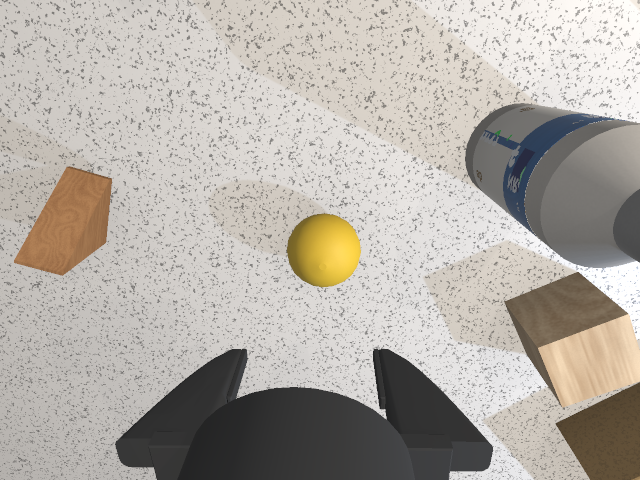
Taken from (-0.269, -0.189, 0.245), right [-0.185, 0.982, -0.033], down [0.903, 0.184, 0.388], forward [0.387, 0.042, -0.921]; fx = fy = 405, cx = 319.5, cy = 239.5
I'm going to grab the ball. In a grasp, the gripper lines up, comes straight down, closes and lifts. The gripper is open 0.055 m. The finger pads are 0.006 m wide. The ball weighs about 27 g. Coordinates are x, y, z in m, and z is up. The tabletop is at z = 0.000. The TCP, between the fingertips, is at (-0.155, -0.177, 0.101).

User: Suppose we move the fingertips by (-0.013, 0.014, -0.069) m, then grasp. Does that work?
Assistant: No.
